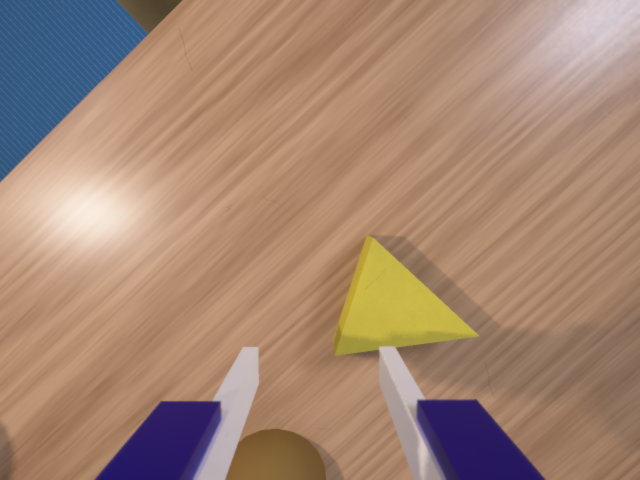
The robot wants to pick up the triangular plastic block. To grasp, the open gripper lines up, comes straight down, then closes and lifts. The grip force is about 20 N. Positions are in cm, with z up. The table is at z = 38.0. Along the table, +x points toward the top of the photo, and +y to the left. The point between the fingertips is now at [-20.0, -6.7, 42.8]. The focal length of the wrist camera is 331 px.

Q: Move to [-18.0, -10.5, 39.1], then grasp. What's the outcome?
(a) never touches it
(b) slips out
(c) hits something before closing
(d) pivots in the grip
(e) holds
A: c
